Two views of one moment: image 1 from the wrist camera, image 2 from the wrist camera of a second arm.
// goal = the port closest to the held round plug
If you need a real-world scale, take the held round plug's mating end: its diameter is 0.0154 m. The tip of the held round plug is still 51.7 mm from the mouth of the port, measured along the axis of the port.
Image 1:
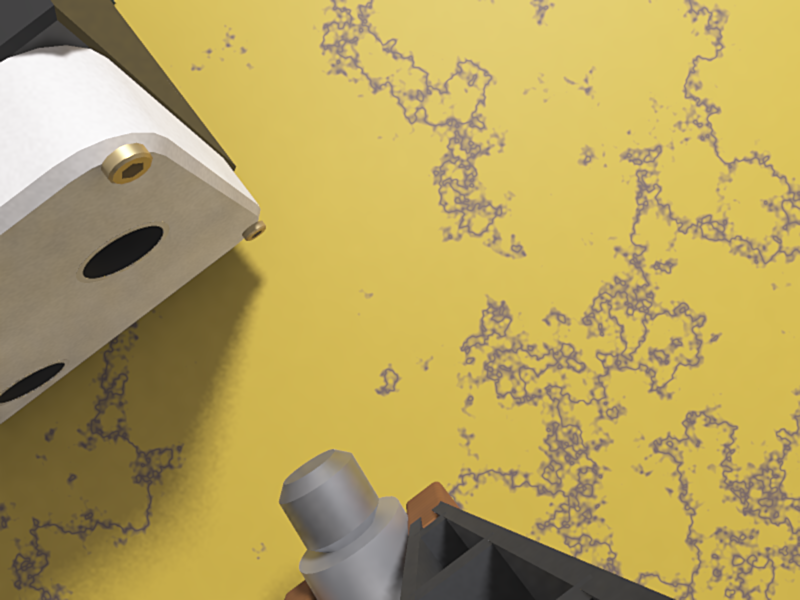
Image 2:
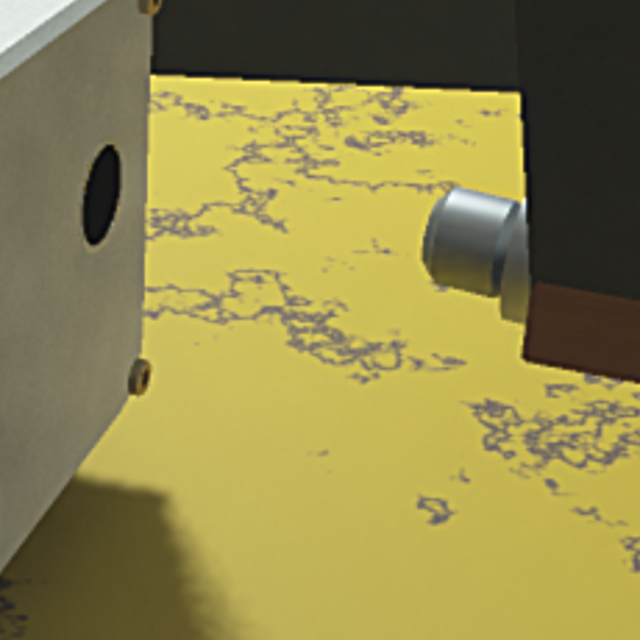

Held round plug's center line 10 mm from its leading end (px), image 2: (495, 247)
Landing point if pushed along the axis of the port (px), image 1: (136, 238)
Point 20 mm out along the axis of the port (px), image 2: (225, 218)
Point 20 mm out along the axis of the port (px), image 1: (190, 338)
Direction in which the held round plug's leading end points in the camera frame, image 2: [-0.95, -0.23, 0.20]
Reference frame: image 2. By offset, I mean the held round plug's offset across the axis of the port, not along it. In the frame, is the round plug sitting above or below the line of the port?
Above
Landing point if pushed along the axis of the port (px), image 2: (111, 173)
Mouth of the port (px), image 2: (102, 195)
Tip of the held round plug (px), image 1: (309, 466)
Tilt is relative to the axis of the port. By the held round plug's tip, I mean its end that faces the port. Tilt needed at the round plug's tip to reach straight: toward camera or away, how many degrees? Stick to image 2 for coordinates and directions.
Toward, 5.3°
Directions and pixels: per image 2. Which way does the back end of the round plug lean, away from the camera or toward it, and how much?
Toward the camera, 5.3 degrees.
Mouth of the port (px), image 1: (124, 252)
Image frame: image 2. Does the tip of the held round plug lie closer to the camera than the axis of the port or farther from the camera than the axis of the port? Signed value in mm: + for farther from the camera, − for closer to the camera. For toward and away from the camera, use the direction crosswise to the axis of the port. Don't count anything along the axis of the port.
2.6
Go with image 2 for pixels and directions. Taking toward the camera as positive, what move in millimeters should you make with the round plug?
2.6 mm
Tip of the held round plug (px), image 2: (433, 232)
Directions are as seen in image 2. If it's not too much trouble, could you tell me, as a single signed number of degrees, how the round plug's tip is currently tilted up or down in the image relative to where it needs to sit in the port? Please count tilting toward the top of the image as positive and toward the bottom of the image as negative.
+3.2°
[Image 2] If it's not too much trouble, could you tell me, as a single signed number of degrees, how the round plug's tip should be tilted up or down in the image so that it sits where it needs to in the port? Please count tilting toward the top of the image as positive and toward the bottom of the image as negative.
-3.2°
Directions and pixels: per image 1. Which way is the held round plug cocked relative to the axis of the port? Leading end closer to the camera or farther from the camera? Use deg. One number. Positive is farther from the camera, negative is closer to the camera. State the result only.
-2.3
